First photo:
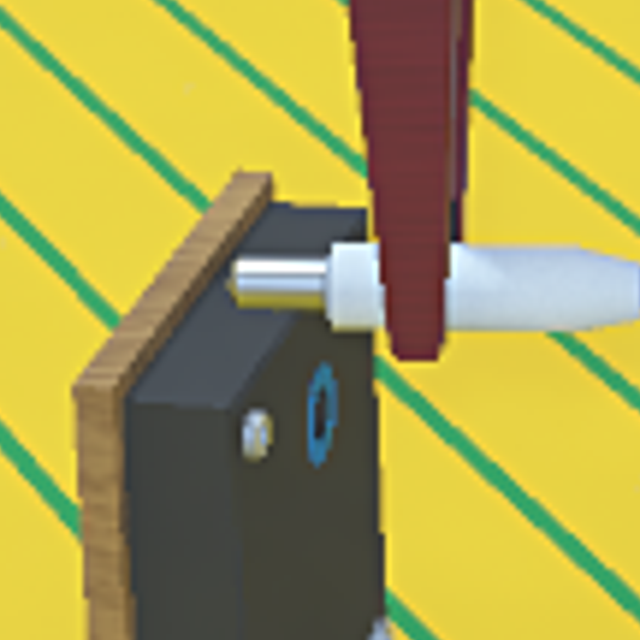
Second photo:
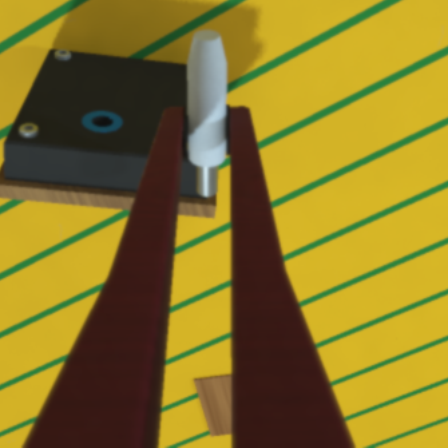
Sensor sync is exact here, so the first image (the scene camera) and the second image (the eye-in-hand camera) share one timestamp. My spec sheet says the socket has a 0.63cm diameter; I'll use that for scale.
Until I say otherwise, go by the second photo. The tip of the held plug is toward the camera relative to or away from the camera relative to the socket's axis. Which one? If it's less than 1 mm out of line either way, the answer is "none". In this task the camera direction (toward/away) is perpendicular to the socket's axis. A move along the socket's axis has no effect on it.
Toward
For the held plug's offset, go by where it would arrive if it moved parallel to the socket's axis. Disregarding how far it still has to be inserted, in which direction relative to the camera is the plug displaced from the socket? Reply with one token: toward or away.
toward
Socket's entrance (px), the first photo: (320, 414)
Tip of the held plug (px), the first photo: (232, 282)
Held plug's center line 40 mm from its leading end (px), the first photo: (608, 290)
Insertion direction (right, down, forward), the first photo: [-0.97, -0.03, 0.24]
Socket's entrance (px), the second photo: (102, 121)
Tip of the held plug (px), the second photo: (207, 192)
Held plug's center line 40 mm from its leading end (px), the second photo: (206, 50)
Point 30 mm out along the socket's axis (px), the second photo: (106, 25)
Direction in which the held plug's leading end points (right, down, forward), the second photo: [-0.02, 0.85, 0.52]
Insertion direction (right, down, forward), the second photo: [-0.14, 0.85, 0.52]
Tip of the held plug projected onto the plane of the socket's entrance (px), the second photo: (207, 193)
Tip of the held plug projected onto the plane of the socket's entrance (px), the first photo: (229, 282)
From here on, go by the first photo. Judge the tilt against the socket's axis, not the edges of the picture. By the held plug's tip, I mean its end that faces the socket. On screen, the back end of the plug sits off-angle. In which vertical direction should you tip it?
Down
